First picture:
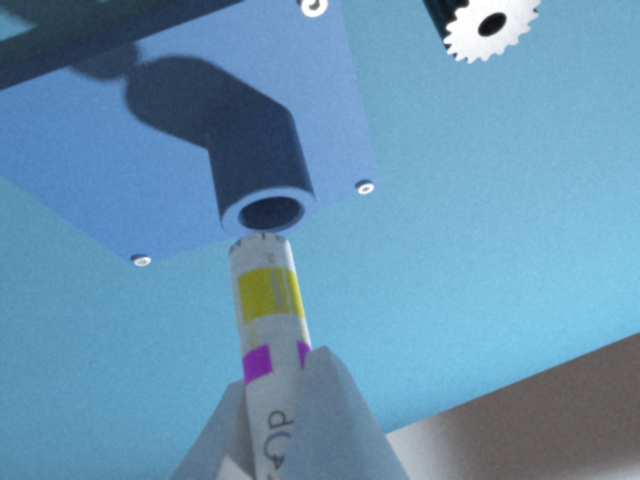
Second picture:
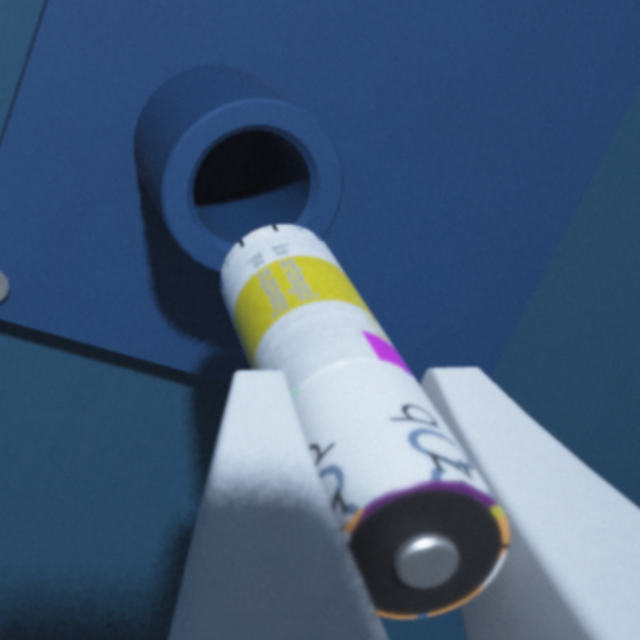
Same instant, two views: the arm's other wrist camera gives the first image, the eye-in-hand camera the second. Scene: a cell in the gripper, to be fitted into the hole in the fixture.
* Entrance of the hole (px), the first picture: (270, 216)
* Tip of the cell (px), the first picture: (258, 249)
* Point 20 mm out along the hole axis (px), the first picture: (286, 288)
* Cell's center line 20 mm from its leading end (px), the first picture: (272, 328)
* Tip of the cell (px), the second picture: (276, 275)
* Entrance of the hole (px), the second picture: (253, 191)
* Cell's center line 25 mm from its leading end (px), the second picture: (333, 384)
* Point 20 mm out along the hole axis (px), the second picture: (296, 239)
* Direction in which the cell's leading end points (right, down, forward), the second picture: [-0.06, -0.42, 0.91]
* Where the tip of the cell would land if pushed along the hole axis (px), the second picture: (253, 244)
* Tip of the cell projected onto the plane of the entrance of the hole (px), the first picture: (250, 207)

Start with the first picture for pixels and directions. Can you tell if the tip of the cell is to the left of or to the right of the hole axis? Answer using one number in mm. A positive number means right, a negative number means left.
-4.3

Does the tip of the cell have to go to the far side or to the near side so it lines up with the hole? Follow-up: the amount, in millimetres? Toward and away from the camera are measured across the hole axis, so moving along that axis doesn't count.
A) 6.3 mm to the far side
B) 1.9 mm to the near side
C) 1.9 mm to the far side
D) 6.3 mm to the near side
A

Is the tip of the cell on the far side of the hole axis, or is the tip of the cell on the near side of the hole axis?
Near side

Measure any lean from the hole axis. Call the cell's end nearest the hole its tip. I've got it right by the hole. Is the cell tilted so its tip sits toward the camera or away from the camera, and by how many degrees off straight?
Tip away from the camera, 6°

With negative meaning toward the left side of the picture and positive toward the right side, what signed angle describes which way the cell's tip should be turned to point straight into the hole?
-2°

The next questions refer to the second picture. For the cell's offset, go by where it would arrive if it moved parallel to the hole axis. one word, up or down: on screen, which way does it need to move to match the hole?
up

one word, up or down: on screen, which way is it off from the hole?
down
